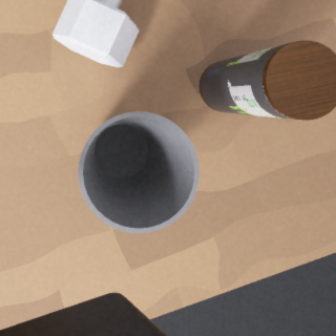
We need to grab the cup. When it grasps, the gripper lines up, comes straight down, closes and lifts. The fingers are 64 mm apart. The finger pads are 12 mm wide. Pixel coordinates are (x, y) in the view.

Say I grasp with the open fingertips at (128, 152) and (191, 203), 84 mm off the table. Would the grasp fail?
No.
